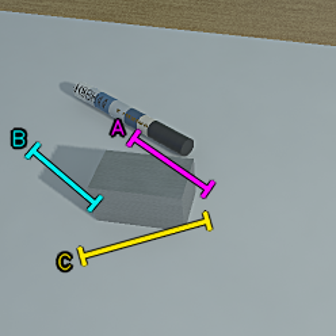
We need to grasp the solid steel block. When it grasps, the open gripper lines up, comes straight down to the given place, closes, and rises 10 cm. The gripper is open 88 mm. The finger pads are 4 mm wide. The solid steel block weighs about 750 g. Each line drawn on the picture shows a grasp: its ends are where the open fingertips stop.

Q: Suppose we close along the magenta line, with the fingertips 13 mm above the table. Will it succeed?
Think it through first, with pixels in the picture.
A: Open fingertips: (133, 138) and (207, 189)
Way in: clear.
The fingers overlap it by 21 mm from their tips.
They only catch its edge, so the first finger pushes it aside.
Answer: No
